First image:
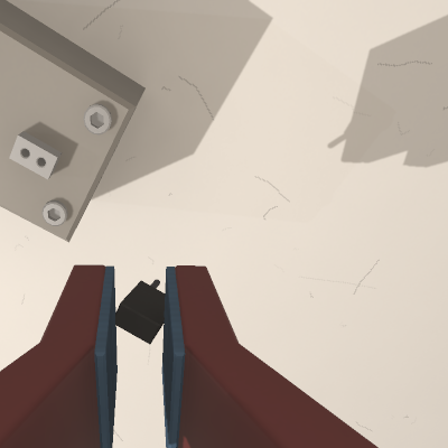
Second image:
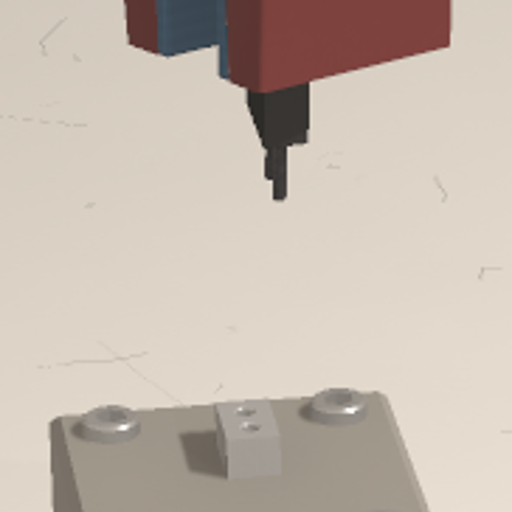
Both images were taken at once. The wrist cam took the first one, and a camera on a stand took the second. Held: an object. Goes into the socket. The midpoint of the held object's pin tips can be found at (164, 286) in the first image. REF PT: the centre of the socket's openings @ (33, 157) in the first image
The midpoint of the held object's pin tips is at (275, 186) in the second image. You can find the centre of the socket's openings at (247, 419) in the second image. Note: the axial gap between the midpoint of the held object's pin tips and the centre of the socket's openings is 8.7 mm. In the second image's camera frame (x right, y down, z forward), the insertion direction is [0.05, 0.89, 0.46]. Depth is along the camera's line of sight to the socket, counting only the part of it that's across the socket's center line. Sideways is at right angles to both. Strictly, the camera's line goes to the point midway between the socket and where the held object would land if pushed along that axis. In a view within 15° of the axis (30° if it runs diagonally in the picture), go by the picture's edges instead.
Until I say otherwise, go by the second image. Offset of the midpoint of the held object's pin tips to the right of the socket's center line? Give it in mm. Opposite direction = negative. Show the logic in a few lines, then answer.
Tip at (275, 186), socket at (247, 419)
Gap along the axis ≈ 8.7 mm
Pushed straight in, it lands at (277, 266)
Its miss has a component of 32.7 px to the right
Scale that way ≈ 10.31 px/mm
Offset = 32.7 / 10.31 = 3.2 mm
=> 3.2
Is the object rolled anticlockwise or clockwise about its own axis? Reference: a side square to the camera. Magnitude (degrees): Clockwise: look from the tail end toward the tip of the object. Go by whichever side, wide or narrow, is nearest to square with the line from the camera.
14° anticlockwise
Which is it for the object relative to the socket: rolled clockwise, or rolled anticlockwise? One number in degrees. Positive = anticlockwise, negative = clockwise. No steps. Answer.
5
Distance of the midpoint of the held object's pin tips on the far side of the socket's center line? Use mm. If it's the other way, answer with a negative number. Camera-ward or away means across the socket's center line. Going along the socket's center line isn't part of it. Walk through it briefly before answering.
The second image: tip at (275, 186), socket at (247, 419)
The first image: tip at (164, 286), socket at (33, 157)
Let g be the gap along the axis, d the offset away from the second image's camera, and s the offset to the right in the second image
s ≈ 3.2 mm
In the second image it looks 23.0 mm out along the axis: 0.91 g + 0.42 d = 23.0
In the first image it looks 35.4 mm across the axis (down is positive): 0.96 d + 0.27 s = 35.4
Solving: g = 8.7 mm, d = 36.0 mm
=> 36.0
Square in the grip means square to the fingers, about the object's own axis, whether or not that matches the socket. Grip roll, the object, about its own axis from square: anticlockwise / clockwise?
Clockwise
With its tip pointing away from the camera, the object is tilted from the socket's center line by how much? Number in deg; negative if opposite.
15
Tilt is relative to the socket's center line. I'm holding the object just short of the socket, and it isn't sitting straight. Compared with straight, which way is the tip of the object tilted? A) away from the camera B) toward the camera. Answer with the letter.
A
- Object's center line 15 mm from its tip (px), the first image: (143, 312)
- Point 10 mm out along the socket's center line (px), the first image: (19, 170)
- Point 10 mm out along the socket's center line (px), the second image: (245, 322)
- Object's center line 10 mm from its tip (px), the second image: (277, 105)
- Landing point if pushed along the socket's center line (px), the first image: (165, 268)
